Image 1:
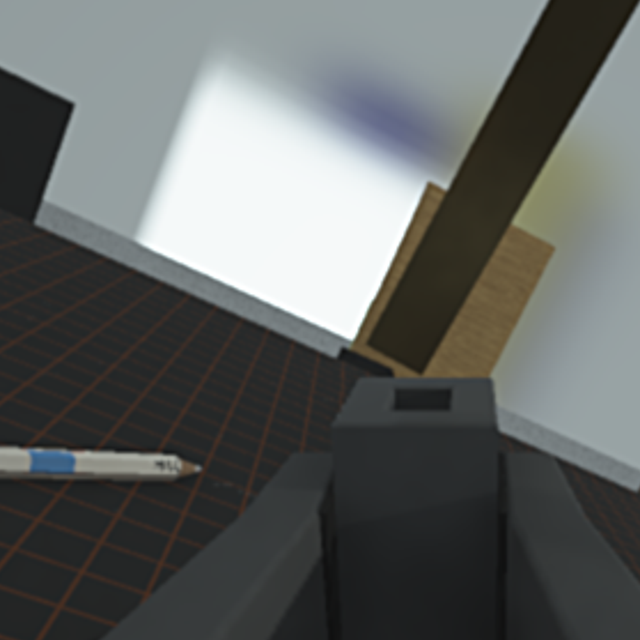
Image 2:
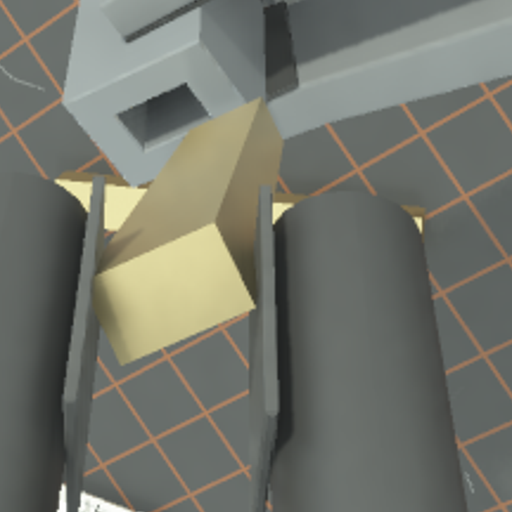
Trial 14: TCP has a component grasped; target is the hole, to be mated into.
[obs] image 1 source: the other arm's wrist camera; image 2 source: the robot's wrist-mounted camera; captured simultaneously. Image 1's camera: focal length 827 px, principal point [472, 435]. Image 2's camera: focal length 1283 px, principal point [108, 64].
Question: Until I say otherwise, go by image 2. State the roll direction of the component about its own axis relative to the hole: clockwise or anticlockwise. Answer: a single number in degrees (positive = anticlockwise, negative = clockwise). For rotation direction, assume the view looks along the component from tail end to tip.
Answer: -3
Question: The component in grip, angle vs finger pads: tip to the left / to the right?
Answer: right
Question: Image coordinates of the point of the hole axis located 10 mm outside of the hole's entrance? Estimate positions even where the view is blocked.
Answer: [161, 165]
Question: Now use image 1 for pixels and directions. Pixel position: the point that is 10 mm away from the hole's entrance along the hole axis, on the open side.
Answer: [419, 316]
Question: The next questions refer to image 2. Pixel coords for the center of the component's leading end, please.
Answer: [236, 135]
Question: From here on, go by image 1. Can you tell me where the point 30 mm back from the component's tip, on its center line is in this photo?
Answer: [550, 75]
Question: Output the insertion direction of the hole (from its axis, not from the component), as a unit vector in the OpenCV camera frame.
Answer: [0.00, 0.96, 0.29]
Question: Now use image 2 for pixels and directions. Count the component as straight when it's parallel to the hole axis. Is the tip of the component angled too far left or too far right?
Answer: Too far right
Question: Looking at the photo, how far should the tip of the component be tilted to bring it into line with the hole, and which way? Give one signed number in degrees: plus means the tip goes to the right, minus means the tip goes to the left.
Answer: -5°
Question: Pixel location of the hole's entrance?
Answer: [164, 118]
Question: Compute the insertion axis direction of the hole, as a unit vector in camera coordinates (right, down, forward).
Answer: [0.08, -0.60, 0.80]
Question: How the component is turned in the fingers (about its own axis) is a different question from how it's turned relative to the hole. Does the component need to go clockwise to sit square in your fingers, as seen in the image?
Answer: Yes
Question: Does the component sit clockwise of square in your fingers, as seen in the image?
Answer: No
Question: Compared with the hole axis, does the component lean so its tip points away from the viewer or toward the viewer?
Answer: away
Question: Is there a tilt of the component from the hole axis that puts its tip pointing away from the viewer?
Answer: yes
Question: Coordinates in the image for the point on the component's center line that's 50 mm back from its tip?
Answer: [204, 210]
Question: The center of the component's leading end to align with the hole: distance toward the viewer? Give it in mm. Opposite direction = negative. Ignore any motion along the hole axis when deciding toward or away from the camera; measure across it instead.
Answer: -4.9
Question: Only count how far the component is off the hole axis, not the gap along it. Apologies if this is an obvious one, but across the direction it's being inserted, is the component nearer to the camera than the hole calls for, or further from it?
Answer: nearer
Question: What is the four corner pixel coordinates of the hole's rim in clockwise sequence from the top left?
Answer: [115, 116], [185, 84], [213, 121], [144, 151]
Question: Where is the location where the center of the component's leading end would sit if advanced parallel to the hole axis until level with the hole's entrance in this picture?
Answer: [236, 93]
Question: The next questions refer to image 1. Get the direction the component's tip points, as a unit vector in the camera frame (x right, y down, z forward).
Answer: [-0.49, 0.75, 0.45]
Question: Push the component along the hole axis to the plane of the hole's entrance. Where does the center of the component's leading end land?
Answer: [404, 422]
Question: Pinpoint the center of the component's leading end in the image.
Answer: [402, 341]
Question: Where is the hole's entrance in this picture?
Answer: [420, 397]
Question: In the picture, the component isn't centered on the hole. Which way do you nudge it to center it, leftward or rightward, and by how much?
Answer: Rightward, 1.9 mm
